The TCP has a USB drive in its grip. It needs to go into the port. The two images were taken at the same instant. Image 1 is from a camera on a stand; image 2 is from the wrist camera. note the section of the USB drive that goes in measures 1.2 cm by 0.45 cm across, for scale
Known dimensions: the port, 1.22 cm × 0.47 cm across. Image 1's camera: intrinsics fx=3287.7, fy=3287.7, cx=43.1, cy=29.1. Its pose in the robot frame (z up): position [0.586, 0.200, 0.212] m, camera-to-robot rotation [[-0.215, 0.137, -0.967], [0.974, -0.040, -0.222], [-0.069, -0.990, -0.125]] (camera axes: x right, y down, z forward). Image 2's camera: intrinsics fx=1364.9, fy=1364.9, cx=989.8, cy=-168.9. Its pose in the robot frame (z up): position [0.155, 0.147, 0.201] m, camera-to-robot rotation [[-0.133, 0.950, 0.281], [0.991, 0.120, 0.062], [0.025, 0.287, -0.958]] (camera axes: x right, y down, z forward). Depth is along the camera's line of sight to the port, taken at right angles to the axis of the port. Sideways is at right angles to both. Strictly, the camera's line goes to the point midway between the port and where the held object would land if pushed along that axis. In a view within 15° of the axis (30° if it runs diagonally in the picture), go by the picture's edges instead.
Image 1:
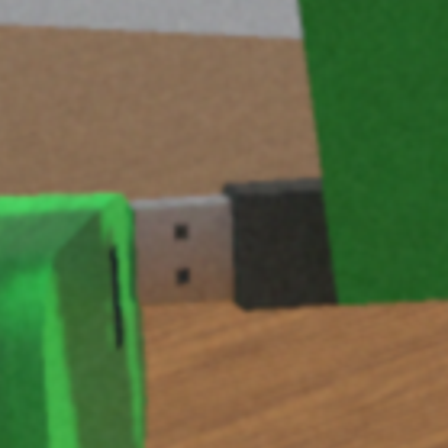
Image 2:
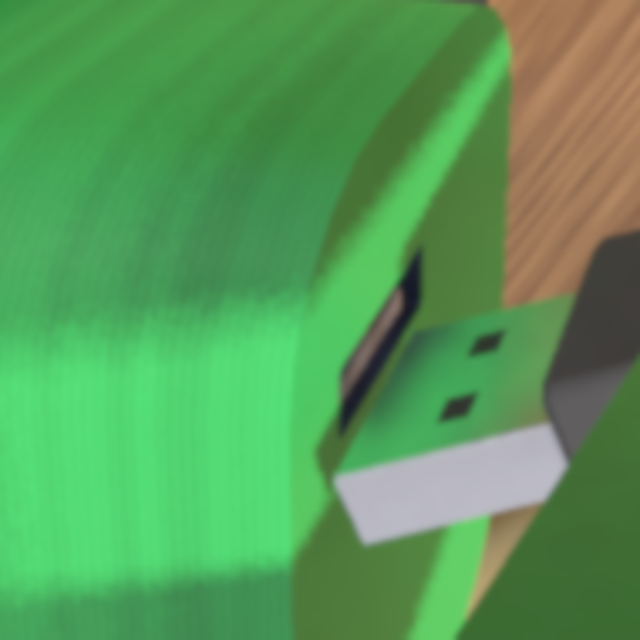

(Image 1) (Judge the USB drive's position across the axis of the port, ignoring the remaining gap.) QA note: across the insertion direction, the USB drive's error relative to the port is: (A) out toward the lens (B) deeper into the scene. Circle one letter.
A
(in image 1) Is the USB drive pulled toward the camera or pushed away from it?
pulled
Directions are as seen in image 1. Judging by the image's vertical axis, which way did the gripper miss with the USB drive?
Up
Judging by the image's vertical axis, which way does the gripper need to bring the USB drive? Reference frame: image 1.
Down
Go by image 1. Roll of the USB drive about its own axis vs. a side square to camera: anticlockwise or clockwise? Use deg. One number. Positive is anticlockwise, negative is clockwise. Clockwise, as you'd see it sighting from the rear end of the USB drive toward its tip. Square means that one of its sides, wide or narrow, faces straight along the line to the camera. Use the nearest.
11.4
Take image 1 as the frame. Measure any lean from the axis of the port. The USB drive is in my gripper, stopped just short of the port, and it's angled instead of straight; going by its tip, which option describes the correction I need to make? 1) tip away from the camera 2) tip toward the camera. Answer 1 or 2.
1
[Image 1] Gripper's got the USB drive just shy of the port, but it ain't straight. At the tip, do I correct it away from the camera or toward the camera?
Away
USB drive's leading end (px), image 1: (130, 254)
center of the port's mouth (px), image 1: (116, 297)
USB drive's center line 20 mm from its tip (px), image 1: (296, 242)
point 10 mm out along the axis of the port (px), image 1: (199, 295)
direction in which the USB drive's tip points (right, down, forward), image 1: [-0.99, 0.06, -0.15]
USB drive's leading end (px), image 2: (387, 432)
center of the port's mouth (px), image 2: (383, 335)
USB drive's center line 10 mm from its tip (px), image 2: (561, 388)
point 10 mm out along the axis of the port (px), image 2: (555, 351)
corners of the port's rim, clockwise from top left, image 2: (423, 240), (421, 305), (338, 443), (338, 370)
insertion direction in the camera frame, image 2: [-0.99, -0.12, -0.06]
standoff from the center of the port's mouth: 2.4 mm
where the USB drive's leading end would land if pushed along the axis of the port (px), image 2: (343, 427)
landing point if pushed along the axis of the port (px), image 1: (110, 254)
